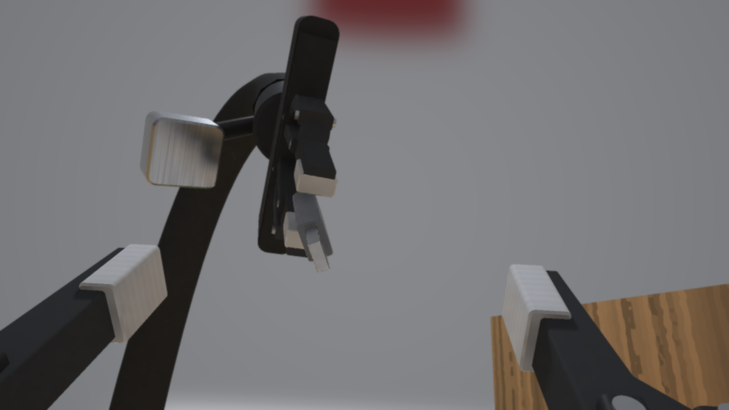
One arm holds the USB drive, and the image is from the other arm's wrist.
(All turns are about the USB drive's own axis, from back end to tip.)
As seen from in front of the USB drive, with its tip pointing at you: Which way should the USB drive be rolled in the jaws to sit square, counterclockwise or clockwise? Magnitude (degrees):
29° clockwise

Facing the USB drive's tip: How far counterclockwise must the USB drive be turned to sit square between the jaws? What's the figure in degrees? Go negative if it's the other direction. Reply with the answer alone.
-29

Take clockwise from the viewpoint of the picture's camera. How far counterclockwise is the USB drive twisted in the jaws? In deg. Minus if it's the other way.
29

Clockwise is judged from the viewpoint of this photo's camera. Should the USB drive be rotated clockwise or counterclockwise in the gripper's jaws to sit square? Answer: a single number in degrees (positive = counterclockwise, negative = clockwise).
-29
